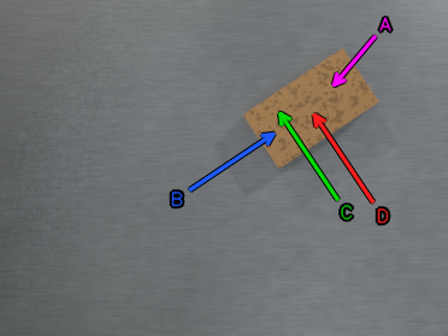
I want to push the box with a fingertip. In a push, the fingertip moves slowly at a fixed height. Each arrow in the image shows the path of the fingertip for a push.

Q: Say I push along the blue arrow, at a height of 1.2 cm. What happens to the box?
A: It slides along with almost no turn.
